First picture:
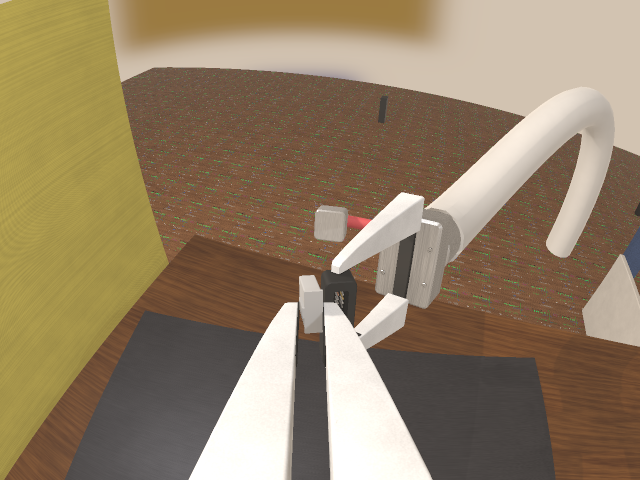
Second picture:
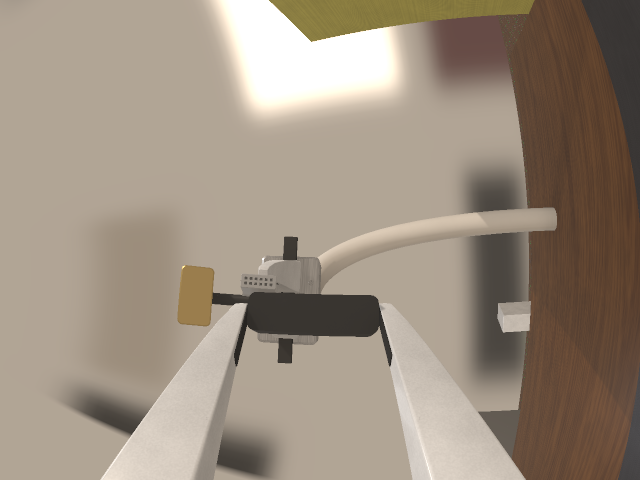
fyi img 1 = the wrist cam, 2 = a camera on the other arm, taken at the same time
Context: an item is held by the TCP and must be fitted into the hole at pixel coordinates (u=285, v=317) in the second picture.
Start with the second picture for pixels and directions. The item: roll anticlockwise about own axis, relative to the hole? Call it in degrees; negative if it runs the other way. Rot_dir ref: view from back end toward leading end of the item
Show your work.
Across its leading end, its midline runs from (240, 280) to (276, 282)
Matched to the hole, that would run from (240, 280) to (276, 282)
So it's rolled about 0°
Answer: 0
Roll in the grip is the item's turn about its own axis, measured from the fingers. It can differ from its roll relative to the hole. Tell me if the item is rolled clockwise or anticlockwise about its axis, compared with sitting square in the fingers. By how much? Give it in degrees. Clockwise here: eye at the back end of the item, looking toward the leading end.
anticlockwise, 1°
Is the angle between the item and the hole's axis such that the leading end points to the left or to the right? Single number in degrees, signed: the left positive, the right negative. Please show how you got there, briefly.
Leading end at (258, 281)
20 mm back along its center line: (259, 289)
If it were straight, that would be at (264, 288)
The difference has a component of 4.1 px to the left
At about 1.53 px/mm, that's 4.1 / 1.53 = 2.7 mm
Its back end leans asin(2.7 / 20) = 8° that way, so its leading end points to the right
Answer: -8
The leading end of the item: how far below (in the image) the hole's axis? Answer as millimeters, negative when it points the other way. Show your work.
Leading end at (258, 281), hole at (285, 317)
Gap along the axis ≈ 12.8 mm
Pushed straight in, it lands at (254, 276)
Its miss has a component of 40.9 px toward the top of the picture
Scale that way ≈ 1.8 px/mm
Offset = 40.9 / 1.8 = 22.7 mm
Answer: -22.7
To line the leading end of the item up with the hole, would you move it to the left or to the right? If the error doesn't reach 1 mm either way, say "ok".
right
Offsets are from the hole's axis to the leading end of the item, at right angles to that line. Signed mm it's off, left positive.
18.0 mm
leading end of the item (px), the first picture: (307, 293)
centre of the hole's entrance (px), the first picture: (340, 306)
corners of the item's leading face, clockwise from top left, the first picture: (299, 275), (314, 274), (315, 309), (299, 311)
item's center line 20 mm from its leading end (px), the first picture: (312, 309)
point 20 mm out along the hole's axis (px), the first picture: (347, 325)
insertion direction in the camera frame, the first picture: [-0.13, -0.37, 0.92]
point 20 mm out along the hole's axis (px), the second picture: (289, 321)
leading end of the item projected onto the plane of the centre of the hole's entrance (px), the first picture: (304, 281)
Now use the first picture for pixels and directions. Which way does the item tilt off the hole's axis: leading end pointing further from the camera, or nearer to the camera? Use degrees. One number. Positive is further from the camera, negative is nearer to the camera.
+7
